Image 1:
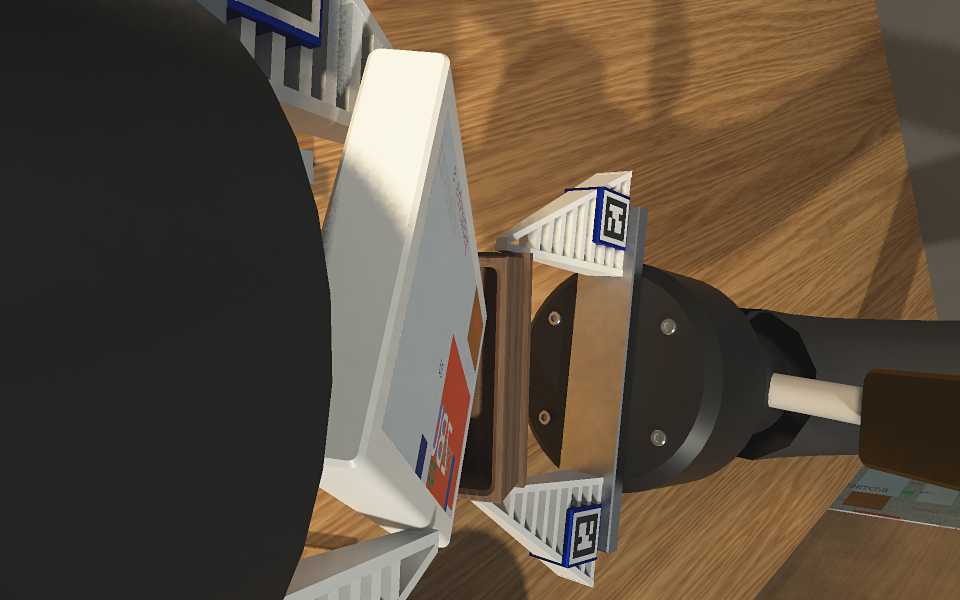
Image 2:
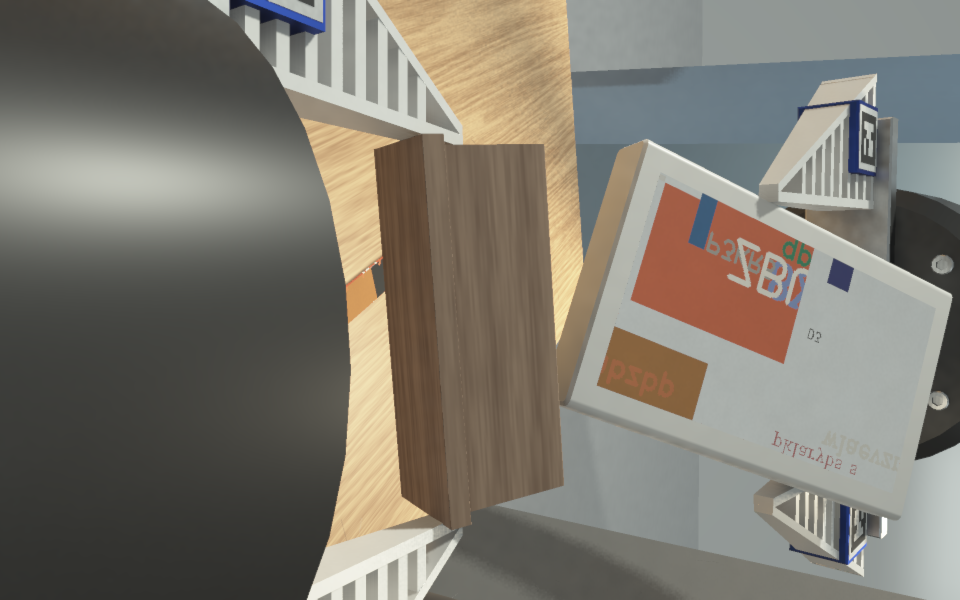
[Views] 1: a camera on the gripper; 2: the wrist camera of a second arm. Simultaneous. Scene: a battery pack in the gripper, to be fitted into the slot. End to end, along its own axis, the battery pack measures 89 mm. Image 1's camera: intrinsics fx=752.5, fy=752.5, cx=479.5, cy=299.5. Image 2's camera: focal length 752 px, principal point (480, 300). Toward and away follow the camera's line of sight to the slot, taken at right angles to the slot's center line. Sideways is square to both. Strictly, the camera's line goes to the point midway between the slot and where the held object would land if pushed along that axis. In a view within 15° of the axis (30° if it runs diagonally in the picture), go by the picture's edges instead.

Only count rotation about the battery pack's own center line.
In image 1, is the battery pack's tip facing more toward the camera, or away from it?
away
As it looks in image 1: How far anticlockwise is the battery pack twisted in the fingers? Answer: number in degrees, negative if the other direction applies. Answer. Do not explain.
-5.1
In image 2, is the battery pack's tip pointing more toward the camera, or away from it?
toward
